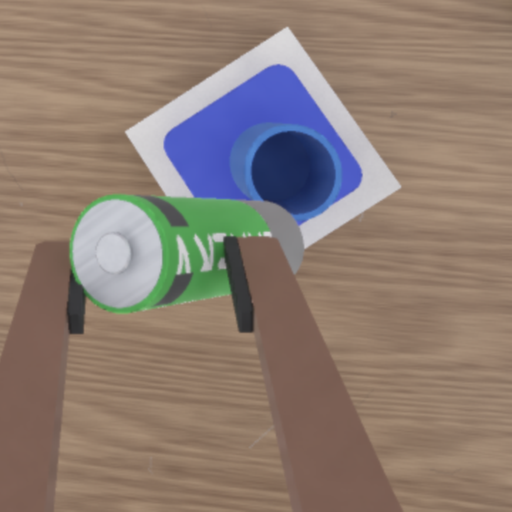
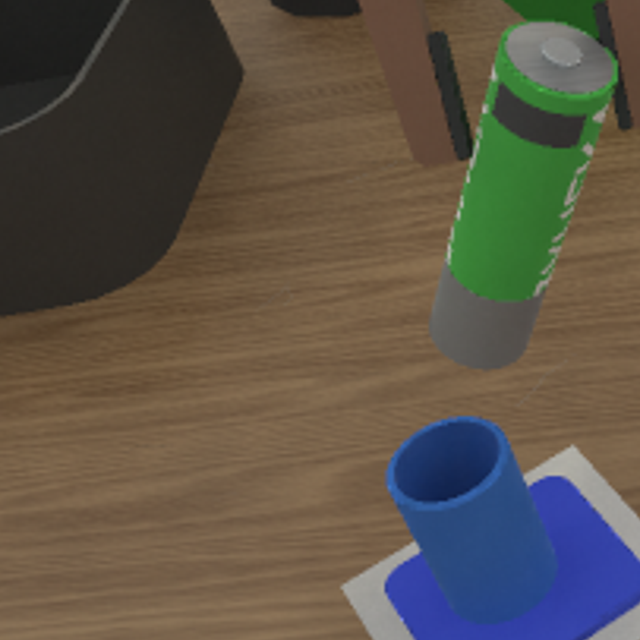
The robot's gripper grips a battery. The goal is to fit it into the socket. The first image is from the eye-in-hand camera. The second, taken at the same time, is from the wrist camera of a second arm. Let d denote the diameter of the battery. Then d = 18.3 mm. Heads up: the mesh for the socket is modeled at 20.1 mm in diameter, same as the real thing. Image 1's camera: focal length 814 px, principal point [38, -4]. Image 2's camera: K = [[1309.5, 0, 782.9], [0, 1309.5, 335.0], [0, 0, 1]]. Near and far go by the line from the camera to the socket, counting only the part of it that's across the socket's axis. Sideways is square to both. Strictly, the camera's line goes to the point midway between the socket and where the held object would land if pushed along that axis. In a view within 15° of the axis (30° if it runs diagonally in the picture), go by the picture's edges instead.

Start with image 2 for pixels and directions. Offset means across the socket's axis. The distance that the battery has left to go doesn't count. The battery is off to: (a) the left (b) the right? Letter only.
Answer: b

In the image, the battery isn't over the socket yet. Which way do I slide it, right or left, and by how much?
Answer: Left, 14.6 mm

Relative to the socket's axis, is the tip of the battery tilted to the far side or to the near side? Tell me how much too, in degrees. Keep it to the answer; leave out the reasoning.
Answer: Far side, 17°

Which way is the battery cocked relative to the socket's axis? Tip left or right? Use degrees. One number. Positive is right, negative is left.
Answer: -23

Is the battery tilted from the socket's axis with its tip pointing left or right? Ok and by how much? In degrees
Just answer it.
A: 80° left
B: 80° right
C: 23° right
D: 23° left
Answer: D

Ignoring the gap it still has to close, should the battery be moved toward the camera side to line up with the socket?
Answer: Yes

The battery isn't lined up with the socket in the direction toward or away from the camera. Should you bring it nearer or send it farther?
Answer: Nearer

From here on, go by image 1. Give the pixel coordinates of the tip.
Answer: [263, 243]

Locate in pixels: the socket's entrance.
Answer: [293, 172]

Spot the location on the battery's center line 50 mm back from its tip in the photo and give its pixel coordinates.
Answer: [159, 250]

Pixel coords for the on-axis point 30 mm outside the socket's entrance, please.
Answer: [318, 182]

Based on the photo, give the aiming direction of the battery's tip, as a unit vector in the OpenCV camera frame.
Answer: [0.58, 0.21, 0.79]

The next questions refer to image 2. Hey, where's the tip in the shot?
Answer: [478, 332]

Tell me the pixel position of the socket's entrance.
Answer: [446, 460]

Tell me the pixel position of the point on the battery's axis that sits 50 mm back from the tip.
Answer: [538, 130]

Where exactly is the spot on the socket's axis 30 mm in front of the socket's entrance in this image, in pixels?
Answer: [392, 344]

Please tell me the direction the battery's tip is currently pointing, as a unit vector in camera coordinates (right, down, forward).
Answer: [-0.35, 0.64, 0.69]

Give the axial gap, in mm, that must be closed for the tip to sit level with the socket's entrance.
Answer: 17.7 mm

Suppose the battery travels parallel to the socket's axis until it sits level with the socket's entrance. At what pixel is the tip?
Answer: [505, 398]

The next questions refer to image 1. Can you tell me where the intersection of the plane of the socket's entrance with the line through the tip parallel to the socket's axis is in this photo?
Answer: [253, 231]

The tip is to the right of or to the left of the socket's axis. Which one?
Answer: Left
